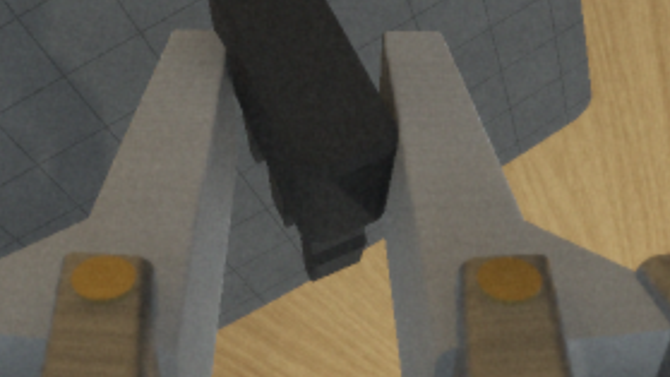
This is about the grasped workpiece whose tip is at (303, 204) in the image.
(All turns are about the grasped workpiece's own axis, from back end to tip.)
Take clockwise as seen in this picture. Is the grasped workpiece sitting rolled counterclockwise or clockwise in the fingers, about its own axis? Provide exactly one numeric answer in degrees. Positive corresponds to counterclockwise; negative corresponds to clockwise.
24
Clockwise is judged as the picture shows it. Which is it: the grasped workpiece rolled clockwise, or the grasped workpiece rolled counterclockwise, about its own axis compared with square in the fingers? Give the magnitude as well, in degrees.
counterclockwise, 24°
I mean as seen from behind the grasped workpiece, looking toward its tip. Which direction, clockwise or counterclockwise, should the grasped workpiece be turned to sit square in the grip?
clockwise
